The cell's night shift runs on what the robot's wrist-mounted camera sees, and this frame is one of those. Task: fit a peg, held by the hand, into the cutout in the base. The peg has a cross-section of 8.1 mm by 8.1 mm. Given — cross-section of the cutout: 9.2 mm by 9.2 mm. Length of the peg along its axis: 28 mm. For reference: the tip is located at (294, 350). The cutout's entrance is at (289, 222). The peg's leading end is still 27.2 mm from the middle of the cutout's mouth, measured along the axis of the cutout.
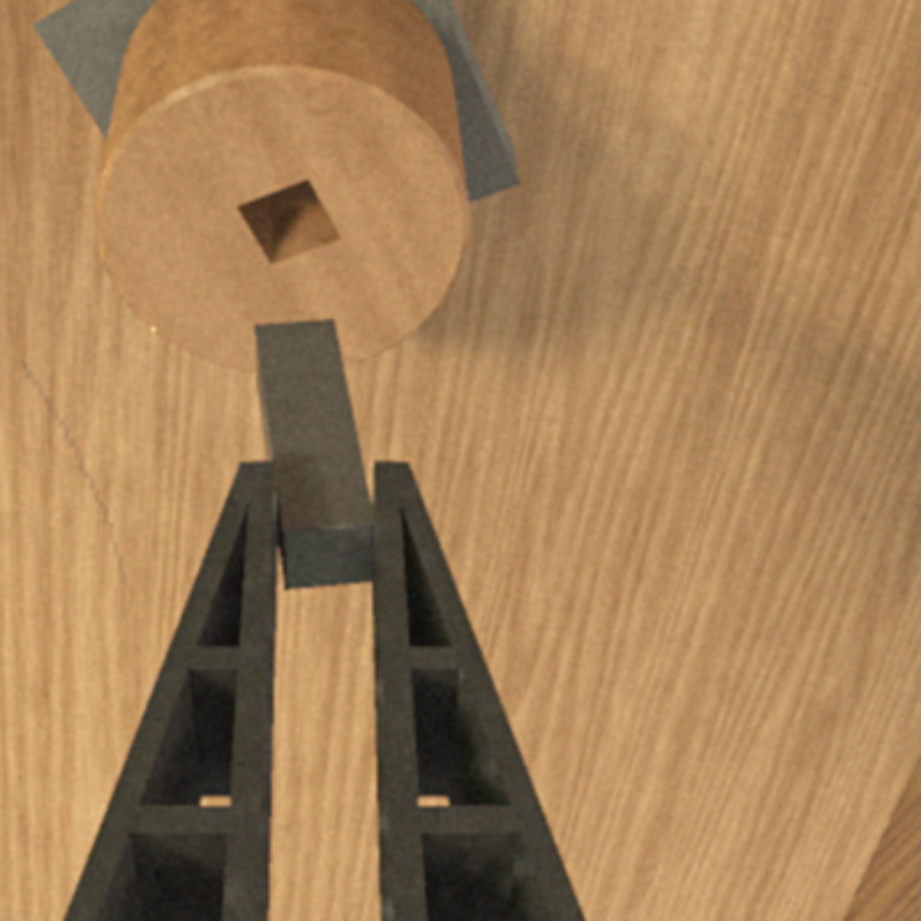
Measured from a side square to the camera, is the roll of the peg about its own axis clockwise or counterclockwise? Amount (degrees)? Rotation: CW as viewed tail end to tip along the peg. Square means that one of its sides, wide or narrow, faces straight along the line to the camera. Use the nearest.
6° clockwise
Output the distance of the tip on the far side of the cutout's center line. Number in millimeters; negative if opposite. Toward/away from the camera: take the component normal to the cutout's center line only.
-3.3
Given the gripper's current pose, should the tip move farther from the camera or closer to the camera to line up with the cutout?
Farther
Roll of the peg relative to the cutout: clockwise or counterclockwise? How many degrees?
25° clockwise
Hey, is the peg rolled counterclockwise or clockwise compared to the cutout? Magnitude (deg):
25° clockwise
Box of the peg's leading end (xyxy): [253, 317, 334, 383]
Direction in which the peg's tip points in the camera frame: [-0.12, -0.70, 0.70]
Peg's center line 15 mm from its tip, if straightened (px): (292, 452)
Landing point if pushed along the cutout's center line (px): (297, 199)
